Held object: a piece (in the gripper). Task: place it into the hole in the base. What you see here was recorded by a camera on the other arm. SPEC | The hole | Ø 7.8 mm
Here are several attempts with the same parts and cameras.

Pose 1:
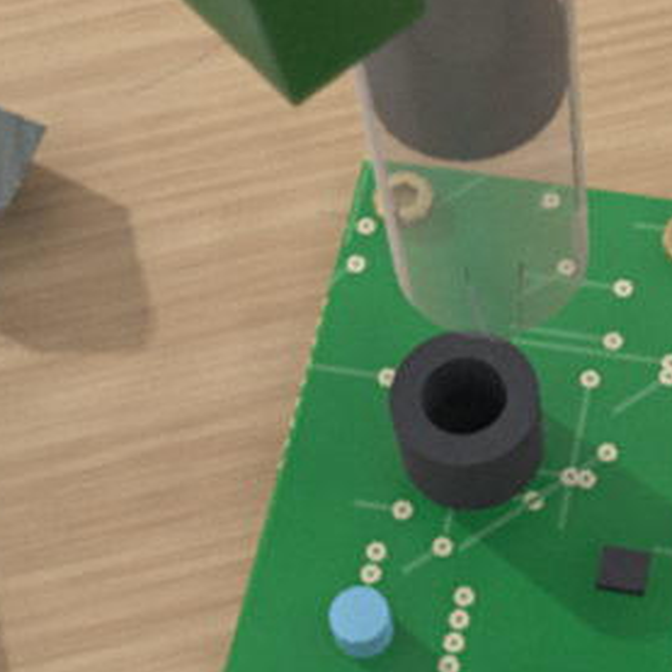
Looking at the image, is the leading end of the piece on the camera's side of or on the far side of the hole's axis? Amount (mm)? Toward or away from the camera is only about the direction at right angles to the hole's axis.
Far side, 1.3 mm
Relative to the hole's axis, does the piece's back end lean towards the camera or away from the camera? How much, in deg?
0 degrees
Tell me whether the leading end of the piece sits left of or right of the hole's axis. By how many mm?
Right, 4.2 mm
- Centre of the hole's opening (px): (464, 396)

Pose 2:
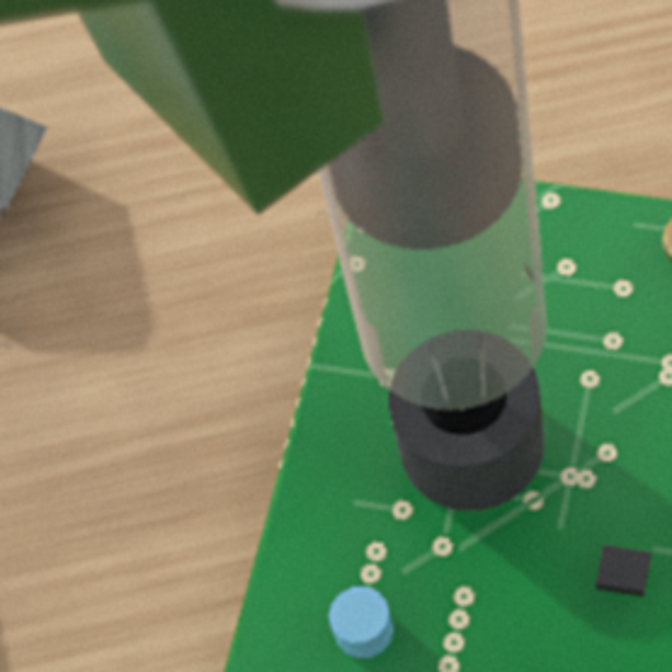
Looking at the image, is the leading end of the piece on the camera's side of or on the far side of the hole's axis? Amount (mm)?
Camera's side, 0.1 mm
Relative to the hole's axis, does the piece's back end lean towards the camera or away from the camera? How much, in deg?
0 degrees
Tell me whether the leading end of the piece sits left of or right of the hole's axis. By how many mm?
Right, 0.1 mm
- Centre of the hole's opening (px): (464, 396)

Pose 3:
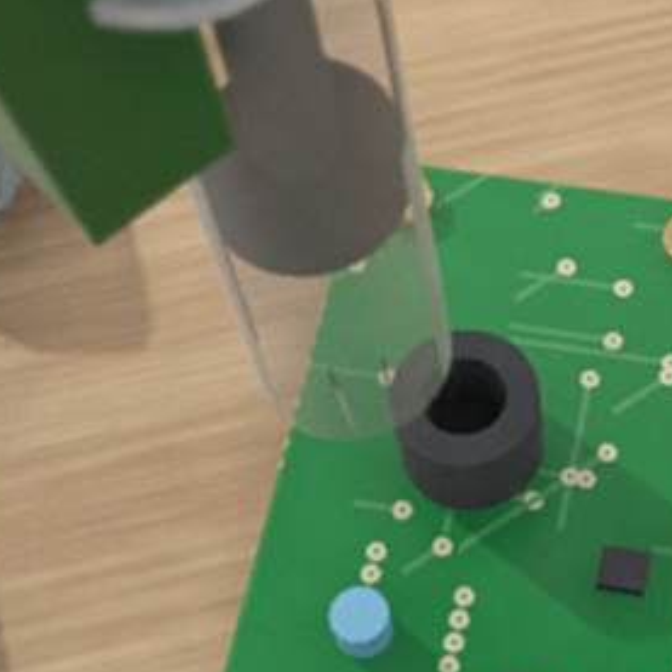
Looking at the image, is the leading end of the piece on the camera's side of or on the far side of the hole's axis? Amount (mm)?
Camera's side, 4.3 mm
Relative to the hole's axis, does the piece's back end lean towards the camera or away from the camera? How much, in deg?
0 degrees
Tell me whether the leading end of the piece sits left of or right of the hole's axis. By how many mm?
Left, 8.3 mm
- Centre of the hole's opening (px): (464, 396)

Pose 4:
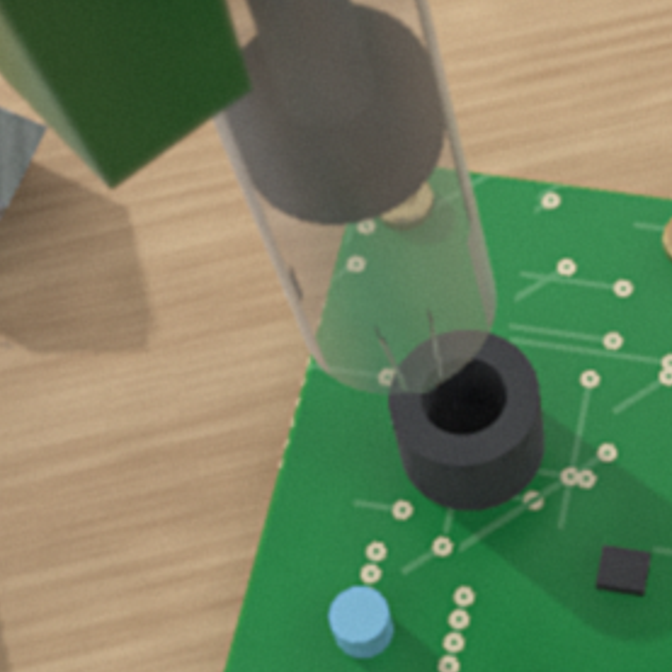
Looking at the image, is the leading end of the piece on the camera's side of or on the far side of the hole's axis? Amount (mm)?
Camera's side, 2.5 mm
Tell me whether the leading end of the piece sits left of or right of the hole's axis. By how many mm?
Left, 3.4 mm
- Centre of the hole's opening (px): (464, 396)

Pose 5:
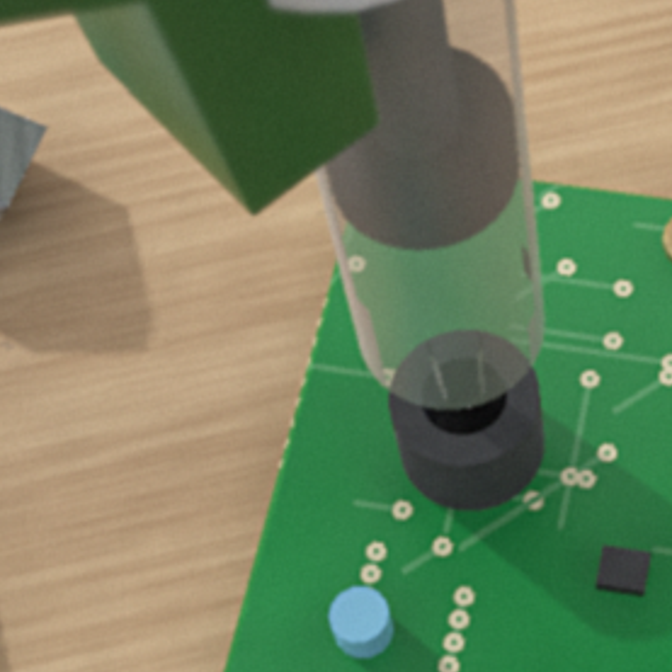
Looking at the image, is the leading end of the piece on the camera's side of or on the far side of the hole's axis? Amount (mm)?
0.0 mm
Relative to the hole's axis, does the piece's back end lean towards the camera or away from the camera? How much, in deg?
0 degrees
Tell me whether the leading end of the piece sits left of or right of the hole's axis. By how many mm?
0.0 mm
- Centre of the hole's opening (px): (464, 396)

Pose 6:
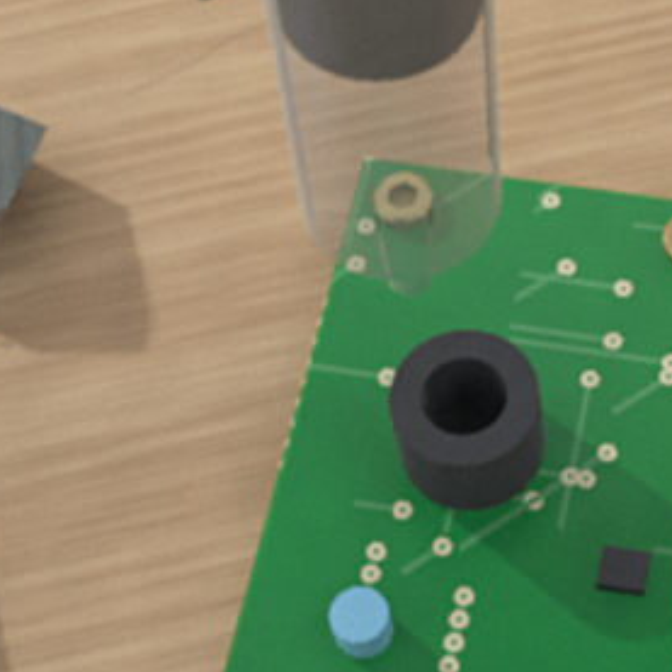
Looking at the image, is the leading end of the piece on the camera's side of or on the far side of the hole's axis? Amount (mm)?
Far side, 3.9 mm
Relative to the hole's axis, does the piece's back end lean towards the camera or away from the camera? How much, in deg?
Away, 1 degree
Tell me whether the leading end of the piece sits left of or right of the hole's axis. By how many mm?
Left, 2.6 mm
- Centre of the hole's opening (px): (464, 396)

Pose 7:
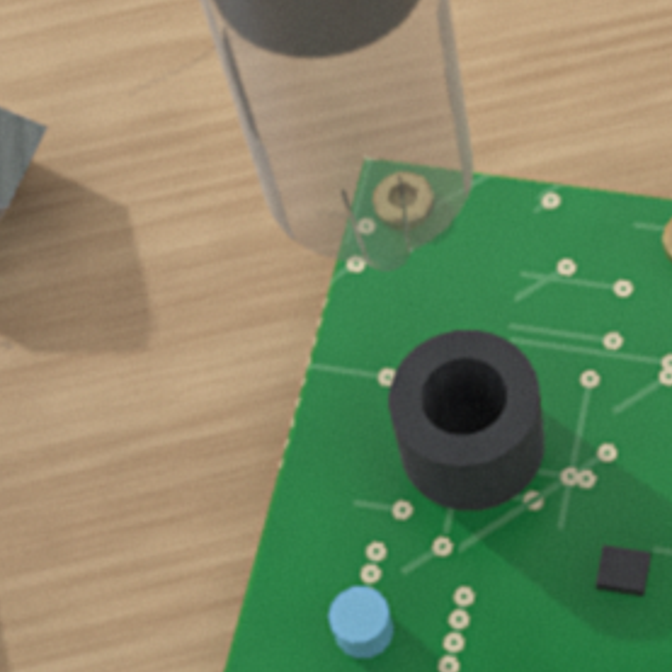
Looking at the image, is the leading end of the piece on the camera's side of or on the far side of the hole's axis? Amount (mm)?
Far side, 1.3 mm
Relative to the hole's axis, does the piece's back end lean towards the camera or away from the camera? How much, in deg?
Towards, 1 degree
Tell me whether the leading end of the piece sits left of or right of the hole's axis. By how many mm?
Left, 4.0 mm
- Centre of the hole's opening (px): (464, 396)

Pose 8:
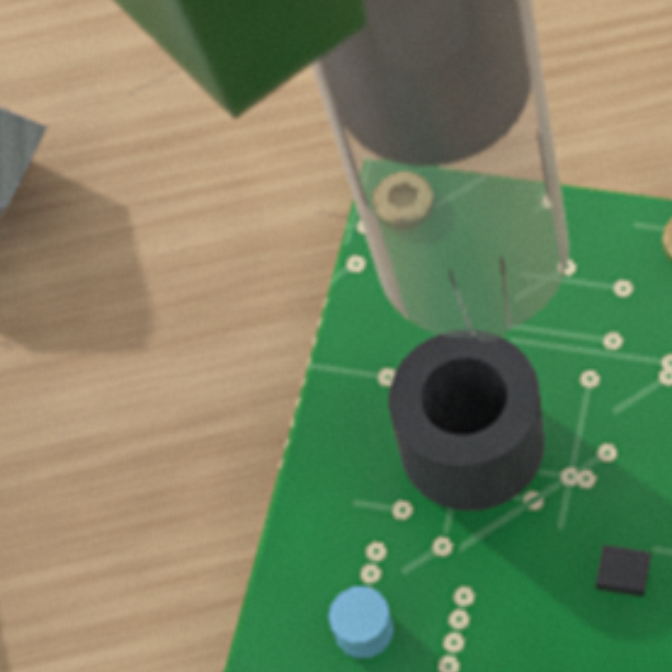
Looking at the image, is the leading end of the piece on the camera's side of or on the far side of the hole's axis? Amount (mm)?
Far side, 2.3 mm
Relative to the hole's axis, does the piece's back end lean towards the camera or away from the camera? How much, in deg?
0 degrees
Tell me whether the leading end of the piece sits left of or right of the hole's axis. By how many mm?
Right, 3.2 mm
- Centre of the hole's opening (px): (464, 396)
